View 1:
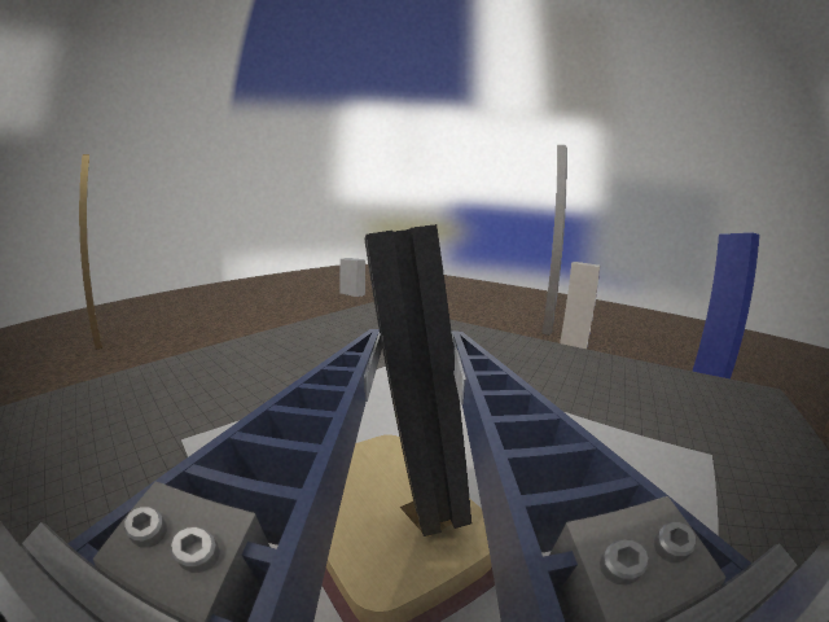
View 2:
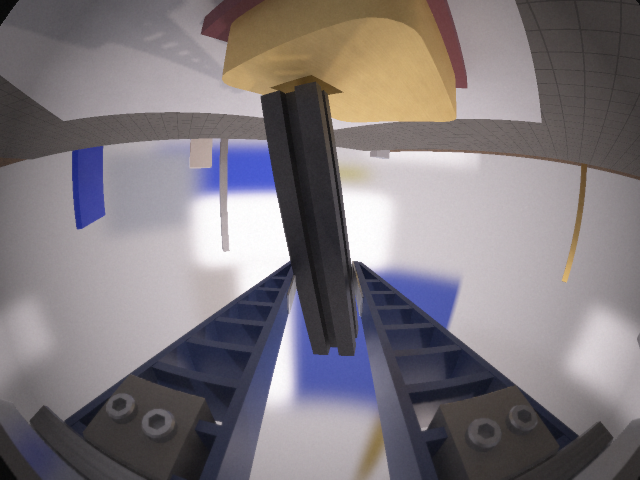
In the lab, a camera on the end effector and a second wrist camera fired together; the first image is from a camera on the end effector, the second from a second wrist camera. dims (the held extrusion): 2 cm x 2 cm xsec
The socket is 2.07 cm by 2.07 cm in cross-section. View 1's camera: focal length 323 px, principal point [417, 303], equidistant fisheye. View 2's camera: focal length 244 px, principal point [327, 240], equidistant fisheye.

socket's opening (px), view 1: [432, 512]
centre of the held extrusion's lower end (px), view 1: [441, 514]
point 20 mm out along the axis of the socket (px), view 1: [435, 482]
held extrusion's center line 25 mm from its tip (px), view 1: [434, 472]
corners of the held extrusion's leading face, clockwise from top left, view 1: [414, 505], [457, 494], [471, 523], [423, 536]
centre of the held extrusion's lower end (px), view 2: [296, 94]
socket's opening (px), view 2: [307, 89]
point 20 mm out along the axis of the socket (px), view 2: [304, 137]
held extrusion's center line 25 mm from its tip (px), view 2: [306, 157]
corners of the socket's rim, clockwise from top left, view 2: [269, 87], [311, 74], [344, 92], [304, 99]
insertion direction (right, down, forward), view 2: [0.04, -0.96, -0.26]
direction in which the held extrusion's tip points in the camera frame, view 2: [-0.14, -0.93, -0.33]
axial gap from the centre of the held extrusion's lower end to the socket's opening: 3.7 mm
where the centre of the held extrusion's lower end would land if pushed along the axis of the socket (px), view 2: [296, 85]
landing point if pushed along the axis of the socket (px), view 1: [440, 519]

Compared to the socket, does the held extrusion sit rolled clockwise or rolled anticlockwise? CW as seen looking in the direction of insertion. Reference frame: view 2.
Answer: clockwise

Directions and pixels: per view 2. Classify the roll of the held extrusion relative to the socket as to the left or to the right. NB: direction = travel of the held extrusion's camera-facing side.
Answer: right

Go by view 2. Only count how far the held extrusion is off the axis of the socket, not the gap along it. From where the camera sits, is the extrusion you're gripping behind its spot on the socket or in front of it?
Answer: In front

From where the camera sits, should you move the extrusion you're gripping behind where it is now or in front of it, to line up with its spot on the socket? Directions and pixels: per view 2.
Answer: Behind

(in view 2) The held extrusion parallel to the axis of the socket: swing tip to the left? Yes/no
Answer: no

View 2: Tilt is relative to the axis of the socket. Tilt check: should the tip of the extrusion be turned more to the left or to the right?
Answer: right

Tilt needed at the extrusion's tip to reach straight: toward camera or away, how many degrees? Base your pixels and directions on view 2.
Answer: Away, 3°

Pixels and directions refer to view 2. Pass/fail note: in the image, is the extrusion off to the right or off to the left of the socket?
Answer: Off to the left

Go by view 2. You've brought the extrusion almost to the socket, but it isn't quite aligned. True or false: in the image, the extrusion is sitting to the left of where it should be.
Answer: True

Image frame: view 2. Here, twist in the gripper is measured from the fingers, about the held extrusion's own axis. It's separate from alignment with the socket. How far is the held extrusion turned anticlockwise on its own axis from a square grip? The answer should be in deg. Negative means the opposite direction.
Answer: 11

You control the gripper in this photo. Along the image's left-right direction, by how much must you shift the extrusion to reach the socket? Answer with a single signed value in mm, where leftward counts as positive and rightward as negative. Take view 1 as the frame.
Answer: +4.1 mm

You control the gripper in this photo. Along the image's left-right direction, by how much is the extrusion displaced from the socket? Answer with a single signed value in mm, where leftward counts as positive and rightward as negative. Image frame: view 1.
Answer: -4.1 mm
